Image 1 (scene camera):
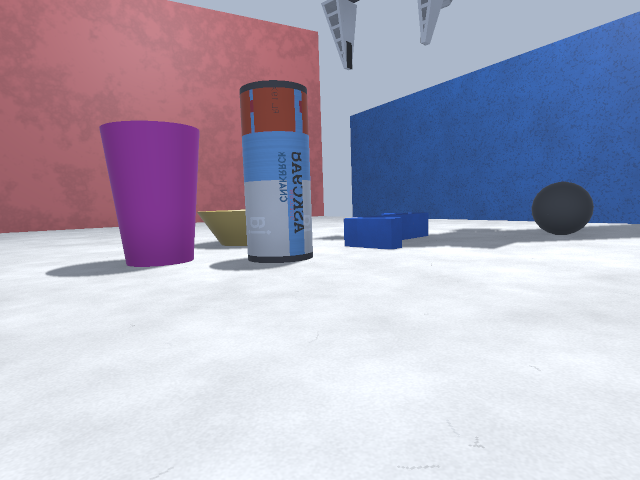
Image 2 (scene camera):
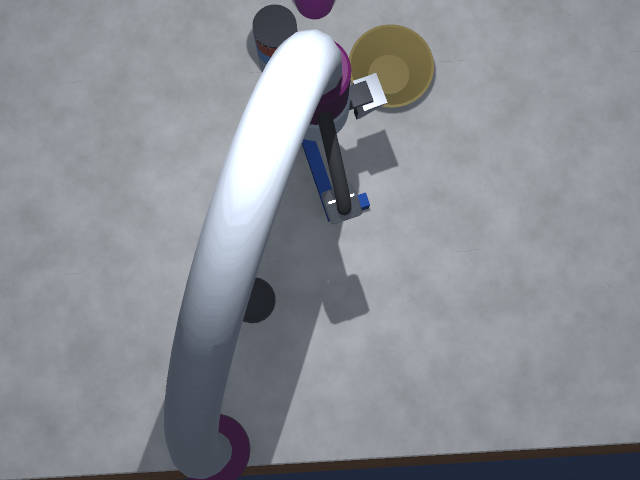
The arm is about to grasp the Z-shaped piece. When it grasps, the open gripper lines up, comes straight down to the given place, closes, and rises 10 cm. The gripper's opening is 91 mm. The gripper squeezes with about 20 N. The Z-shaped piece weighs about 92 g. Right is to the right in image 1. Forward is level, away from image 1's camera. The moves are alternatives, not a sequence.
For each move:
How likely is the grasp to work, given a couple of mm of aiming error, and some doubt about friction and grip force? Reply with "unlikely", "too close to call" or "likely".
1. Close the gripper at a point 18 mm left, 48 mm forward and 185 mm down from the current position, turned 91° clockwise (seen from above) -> unlikely
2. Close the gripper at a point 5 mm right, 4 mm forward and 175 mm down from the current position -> likely
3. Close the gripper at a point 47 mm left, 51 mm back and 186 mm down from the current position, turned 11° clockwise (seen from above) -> unlikely
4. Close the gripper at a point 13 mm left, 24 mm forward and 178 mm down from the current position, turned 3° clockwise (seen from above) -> likely
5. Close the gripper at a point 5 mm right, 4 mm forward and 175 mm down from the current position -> likely
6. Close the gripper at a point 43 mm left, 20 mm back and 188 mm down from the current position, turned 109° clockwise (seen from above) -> unlikely
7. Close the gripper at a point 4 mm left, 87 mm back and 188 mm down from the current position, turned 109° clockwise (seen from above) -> unlikely
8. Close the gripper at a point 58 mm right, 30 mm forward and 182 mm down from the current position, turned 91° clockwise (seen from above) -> unlikely
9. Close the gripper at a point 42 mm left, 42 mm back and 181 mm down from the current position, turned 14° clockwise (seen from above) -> too close to call
